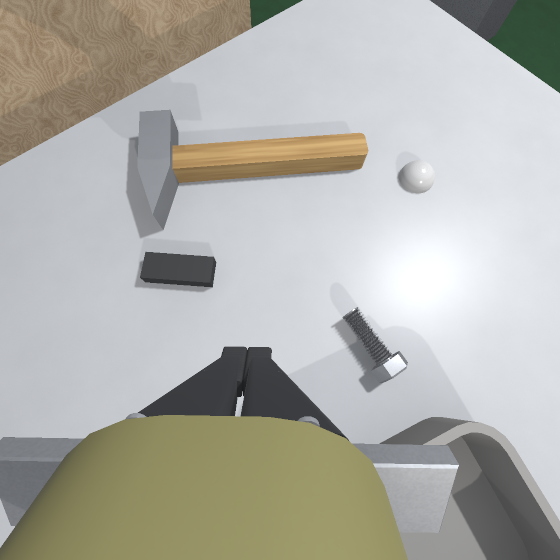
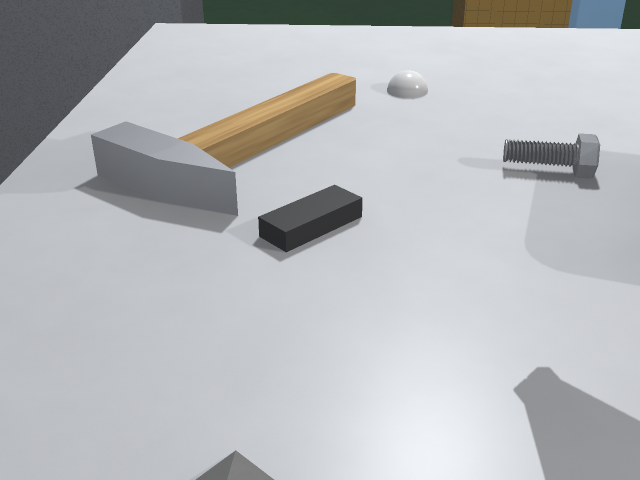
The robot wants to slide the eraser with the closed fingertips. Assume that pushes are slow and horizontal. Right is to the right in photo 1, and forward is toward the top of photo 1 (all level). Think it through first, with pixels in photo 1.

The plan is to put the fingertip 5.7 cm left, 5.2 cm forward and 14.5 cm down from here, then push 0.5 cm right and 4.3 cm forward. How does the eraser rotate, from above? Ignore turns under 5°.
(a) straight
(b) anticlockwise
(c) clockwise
Center of mass: [179, 269]
Path: [194, 310] to [204, 263]
Looking along the push, its line passes 2.0 cm right of the center of mass.
Pushing on the right turns it counterclockwise.
Answer: b
